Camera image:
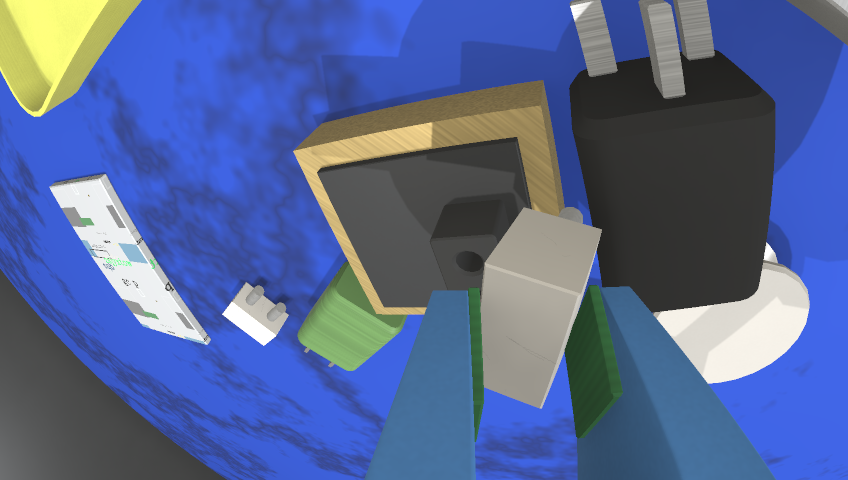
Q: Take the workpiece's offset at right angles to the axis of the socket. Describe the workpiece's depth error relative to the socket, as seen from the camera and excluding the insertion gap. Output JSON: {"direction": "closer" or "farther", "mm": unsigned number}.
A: {"direction": "closer", "mm": 16.5}

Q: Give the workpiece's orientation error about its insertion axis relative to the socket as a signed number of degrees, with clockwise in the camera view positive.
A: 16°

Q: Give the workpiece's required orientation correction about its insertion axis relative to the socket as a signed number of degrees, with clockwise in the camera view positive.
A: -16°

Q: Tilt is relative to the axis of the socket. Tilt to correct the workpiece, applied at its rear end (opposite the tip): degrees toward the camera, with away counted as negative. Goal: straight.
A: -7°

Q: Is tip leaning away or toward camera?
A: away

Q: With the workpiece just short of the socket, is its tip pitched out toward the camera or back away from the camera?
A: Back away from the camera

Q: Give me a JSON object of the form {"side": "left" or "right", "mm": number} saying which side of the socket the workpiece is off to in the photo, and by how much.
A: {"side": "right", "mm": 17.5}

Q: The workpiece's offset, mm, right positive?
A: 17.5 mm

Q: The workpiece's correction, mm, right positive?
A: -17.5 mm

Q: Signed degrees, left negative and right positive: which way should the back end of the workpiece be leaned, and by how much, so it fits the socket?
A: +13°

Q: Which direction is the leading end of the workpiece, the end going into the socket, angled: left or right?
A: right
